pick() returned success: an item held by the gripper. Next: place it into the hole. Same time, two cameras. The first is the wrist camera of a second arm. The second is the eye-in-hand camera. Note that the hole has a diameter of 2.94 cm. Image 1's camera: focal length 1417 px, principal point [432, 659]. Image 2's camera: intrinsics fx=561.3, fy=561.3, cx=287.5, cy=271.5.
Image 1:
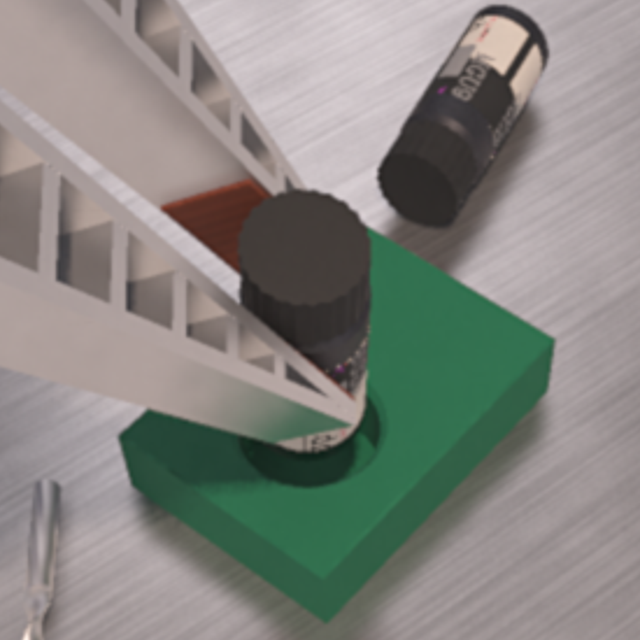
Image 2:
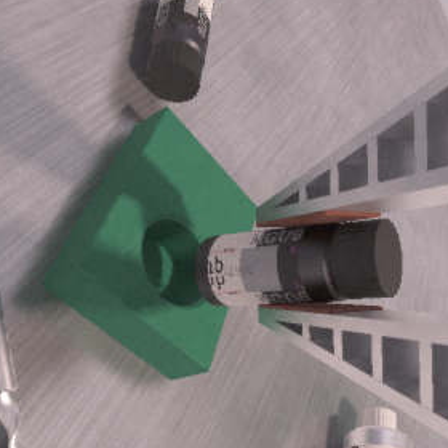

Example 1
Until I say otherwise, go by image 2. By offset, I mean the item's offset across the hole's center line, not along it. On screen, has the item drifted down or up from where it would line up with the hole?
Down

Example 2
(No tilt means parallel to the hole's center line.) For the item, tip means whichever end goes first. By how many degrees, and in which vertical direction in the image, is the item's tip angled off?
12° up

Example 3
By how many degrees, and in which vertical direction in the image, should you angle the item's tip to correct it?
12° down
